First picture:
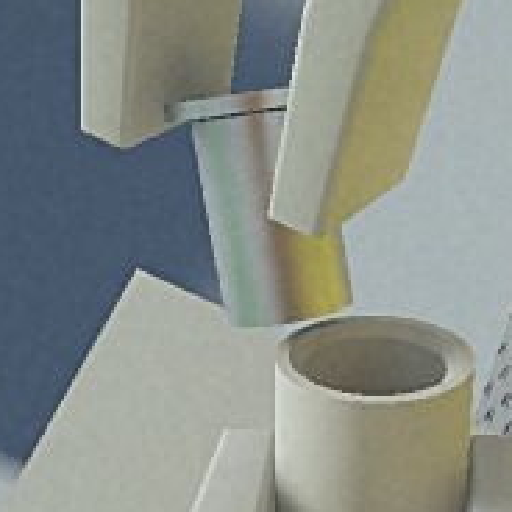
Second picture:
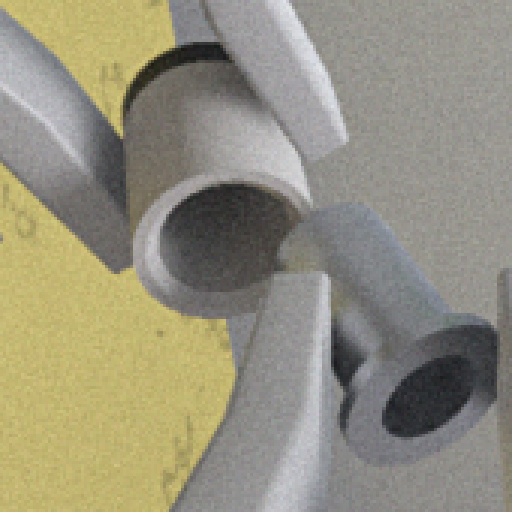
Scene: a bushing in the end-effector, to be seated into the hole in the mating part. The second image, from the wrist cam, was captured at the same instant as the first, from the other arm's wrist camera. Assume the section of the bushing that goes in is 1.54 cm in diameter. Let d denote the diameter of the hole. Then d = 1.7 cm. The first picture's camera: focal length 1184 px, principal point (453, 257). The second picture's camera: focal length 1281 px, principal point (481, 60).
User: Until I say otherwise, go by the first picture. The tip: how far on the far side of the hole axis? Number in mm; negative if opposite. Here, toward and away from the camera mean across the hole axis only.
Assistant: 7.6

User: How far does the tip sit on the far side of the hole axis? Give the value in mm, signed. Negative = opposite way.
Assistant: 7.6
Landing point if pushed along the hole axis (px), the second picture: (327, 241)

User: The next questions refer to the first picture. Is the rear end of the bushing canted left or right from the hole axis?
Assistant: Left

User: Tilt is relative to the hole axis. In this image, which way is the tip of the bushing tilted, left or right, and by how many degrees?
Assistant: Right, 10 degrees

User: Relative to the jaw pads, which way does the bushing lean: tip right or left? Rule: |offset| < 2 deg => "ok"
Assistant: Right

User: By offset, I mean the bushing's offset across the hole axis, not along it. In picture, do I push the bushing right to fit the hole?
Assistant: Yes
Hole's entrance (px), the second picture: (227, 246)

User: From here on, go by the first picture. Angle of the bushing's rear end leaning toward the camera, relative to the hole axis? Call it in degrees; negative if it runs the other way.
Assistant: -13

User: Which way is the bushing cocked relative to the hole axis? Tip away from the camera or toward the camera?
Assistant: Toward
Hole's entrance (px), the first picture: (375, 355)
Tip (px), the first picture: (290, 310)
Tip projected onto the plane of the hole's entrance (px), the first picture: (290, 327)
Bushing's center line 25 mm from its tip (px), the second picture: (423, 387)
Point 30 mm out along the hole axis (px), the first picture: (383, 105)
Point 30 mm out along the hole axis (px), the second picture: (257, 415)
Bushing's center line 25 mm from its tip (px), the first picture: (255, 105)
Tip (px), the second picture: (330, 251)

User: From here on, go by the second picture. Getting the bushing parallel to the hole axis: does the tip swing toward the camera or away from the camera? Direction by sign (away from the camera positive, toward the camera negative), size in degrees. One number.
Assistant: 8

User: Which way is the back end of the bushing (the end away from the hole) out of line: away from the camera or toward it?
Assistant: Away from the camera

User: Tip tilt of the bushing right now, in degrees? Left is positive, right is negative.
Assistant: +14°

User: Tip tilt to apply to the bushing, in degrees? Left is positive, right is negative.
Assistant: -14°
